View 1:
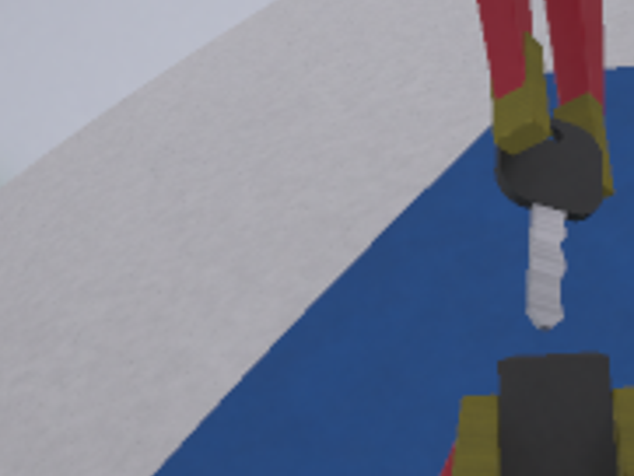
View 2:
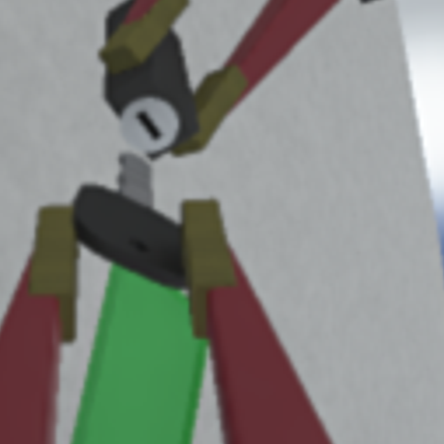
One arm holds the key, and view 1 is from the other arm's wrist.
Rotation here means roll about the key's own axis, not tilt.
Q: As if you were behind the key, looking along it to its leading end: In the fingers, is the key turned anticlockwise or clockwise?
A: Clockwise
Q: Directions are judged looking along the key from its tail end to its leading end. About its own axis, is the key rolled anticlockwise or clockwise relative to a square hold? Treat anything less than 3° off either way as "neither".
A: Clockwise
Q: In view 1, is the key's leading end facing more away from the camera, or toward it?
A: Toward
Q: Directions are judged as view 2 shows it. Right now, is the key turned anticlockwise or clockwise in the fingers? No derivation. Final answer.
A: Clockwise
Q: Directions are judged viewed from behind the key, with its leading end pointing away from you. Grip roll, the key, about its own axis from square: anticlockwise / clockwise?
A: Clockwise
